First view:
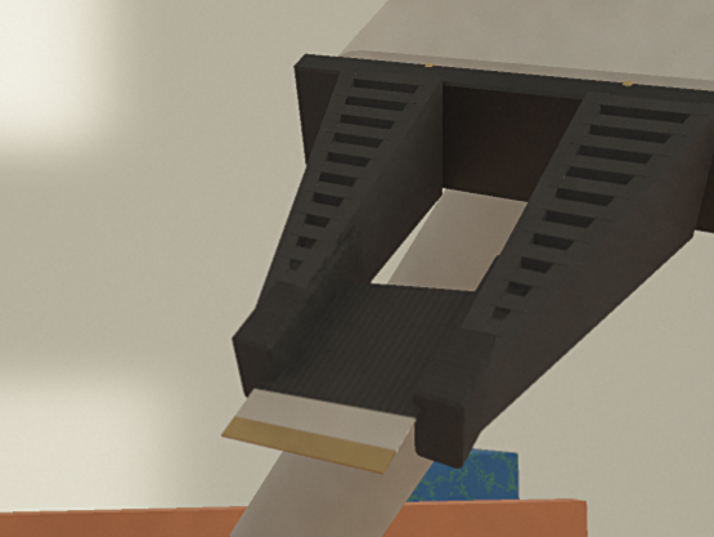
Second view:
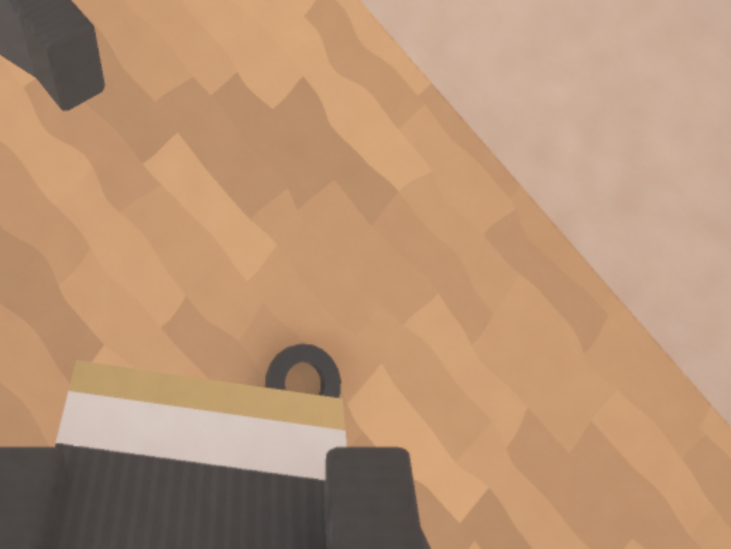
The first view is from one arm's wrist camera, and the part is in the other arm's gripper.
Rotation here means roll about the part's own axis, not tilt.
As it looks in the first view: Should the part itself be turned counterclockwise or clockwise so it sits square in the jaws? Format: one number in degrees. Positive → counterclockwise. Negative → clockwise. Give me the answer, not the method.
-11

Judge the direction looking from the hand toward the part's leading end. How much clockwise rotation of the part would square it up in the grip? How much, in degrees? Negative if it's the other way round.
-11

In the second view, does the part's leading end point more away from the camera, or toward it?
away

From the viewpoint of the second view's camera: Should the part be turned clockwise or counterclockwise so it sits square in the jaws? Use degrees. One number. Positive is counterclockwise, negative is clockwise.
11
